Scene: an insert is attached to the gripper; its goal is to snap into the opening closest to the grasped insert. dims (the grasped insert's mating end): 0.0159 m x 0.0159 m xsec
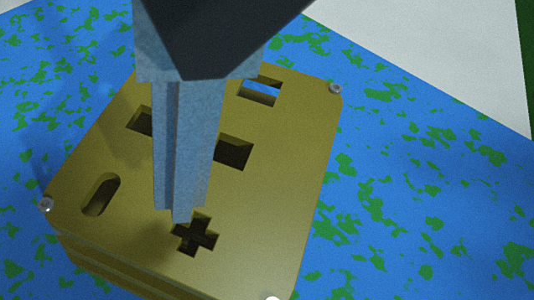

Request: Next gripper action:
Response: Turn the insert 30° clockwise, as seen from its tail end. Move the insert 6.2 mm to the right. Then guide it straight in.

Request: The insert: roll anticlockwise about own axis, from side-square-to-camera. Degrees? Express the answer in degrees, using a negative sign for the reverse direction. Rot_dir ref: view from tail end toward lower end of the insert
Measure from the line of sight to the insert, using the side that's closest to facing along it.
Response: 10

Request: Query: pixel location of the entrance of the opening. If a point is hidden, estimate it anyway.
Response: [194, 233]

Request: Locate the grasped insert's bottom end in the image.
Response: [178, 200]

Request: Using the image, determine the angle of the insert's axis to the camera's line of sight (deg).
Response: 30°

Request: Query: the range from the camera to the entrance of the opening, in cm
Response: 14.9 cm

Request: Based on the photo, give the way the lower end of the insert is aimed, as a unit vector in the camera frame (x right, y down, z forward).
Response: [-0.04, 0.62, 0.78]

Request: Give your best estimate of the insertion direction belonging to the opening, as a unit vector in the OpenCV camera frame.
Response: [-0.02, 0.60, 0.80]

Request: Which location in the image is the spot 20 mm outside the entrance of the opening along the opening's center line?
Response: [197, 207]

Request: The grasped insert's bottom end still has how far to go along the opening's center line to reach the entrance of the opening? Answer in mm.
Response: 23.0 mm

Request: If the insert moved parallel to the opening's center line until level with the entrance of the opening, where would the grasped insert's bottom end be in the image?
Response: [177, 230]

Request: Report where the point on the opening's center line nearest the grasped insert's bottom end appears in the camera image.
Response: [197, 203]

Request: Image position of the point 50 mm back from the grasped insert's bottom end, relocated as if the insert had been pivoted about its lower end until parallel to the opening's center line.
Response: [183, 92]
